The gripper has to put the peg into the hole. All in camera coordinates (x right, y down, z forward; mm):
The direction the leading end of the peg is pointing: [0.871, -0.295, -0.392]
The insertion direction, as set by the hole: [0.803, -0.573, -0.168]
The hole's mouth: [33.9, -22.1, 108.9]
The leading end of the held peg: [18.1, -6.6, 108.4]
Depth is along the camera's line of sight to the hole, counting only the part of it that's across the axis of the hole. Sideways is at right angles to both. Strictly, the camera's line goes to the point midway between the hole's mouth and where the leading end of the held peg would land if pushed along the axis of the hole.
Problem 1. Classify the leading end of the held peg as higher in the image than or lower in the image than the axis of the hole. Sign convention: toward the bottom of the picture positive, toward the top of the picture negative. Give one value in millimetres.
+4
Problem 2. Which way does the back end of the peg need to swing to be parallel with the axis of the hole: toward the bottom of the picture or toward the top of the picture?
Down
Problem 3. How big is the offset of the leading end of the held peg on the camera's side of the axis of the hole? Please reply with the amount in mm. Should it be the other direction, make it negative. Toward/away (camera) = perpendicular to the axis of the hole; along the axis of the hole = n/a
+4
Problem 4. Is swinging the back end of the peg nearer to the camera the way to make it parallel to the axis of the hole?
Yes
